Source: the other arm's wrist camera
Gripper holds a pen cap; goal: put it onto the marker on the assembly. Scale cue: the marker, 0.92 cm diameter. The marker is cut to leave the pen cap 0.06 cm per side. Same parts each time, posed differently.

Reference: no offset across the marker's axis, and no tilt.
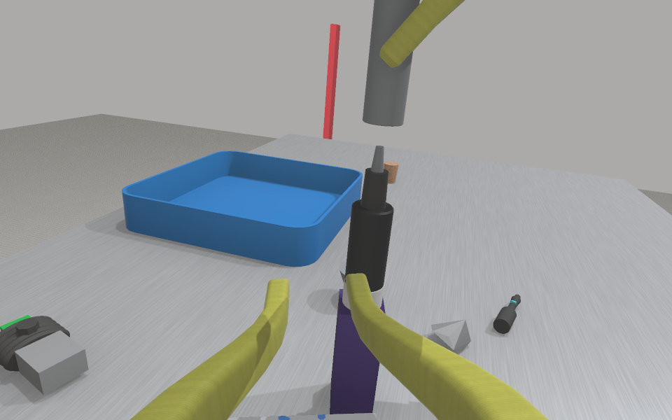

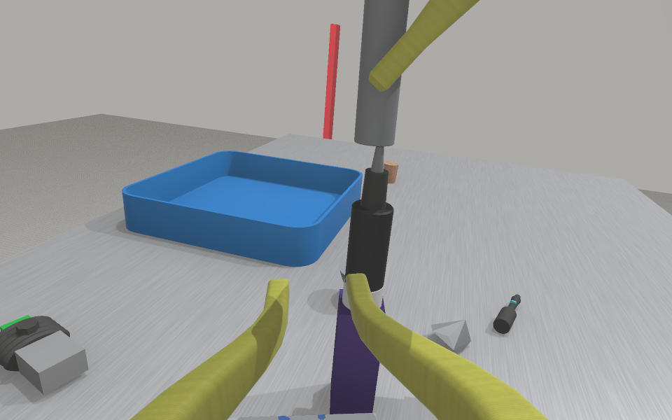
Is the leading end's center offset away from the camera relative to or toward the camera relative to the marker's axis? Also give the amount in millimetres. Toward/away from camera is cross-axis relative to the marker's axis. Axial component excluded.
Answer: 0.1 mm away
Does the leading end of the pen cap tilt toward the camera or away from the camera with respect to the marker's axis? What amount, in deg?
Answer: 2 degrees toward
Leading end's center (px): (374, 142)
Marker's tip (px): (379, 146)
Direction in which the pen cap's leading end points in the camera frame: [-0.06, 0.94, 0.33]

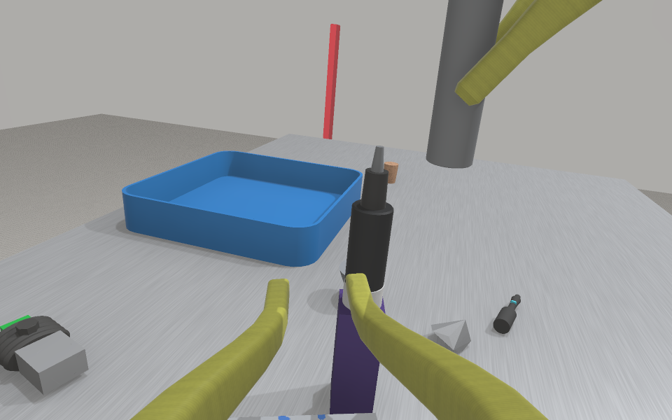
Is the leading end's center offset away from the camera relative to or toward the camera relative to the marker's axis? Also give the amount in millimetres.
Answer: 15.0 mm toward
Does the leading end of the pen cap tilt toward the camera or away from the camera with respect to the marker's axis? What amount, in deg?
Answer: 2 degrees away
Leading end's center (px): (448, 161)
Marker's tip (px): (379, 146)
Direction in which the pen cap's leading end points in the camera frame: [-0.05, 0.92, 0.40]

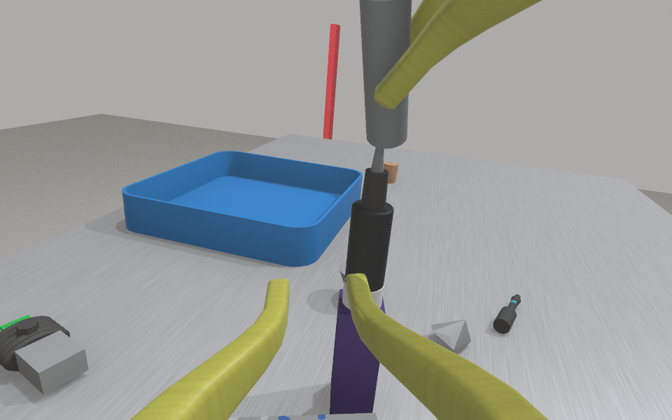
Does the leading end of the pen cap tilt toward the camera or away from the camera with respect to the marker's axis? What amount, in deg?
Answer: 25 degrees away
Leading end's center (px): (386, 136)
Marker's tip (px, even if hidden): (379, 146)
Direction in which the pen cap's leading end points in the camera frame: [0.09, 0.70, 0.71]

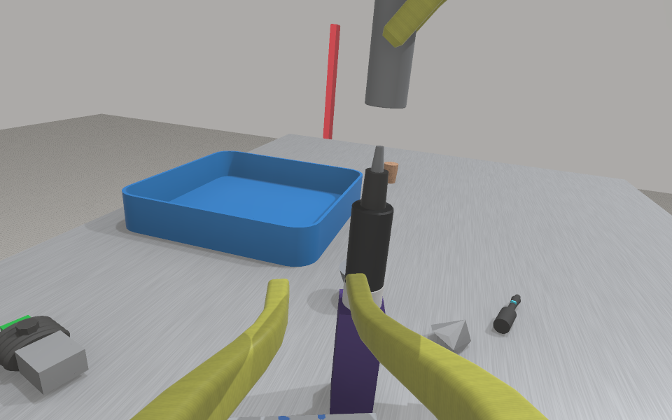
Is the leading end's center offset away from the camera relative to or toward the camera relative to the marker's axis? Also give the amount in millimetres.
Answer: 0.1 mm toward
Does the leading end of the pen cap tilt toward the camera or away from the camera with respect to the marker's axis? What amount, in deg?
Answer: 0 degrees
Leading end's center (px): (385, 105)
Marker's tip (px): (379, 146)
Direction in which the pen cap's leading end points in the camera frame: [-0.08, 0.93, 0.36]

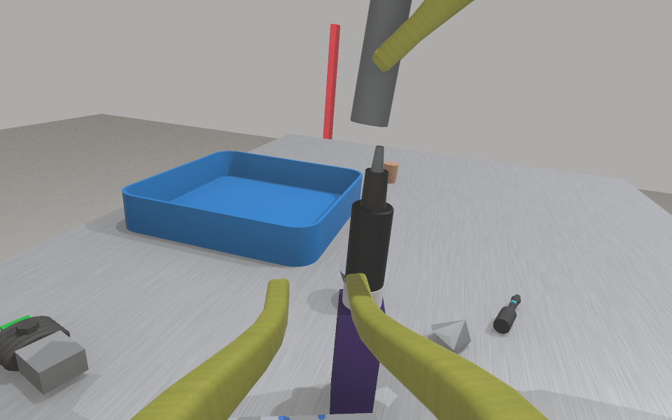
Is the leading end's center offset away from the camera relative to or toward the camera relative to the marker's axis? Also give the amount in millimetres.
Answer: 10.3 mm away
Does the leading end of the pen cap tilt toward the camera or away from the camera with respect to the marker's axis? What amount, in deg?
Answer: 5 degrees toward
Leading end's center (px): (368, 123)
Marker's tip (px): (379, 146)
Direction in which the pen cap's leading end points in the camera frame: [-0.16, 0.95, 0.28]

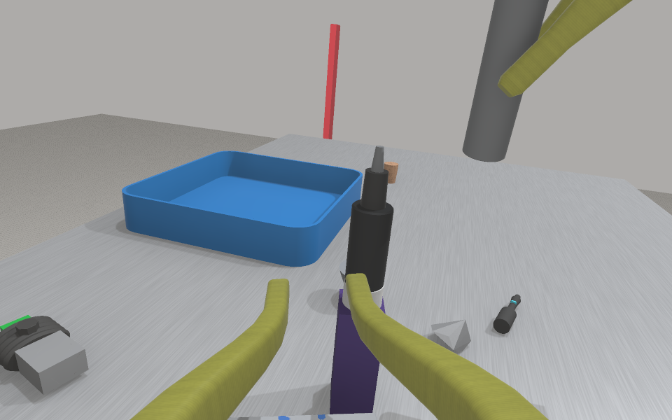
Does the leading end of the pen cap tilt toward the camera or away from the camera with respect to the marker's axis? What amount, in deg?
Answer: 10 degrees away
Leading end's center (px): (483, 153)
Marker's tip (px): (379, 146)
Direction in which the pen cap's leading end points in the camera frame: [-0.04, 0.85, 0.52]

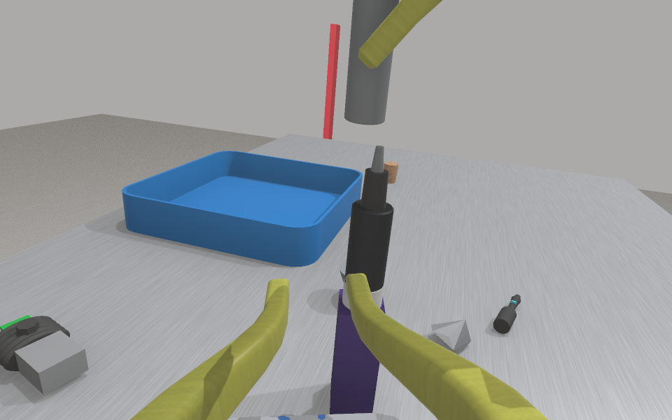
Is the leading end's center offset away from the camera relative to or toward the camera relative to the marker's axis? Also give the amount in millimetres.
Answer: 0.6 mm away
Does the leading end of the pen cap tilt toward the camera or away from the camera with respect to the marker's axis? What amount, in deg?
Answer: 6 degrees away
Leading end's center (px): (364, 119)
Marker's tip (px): (379, 146)
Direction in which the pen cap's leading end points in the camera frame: [-0.07, 0.89, 0.45]
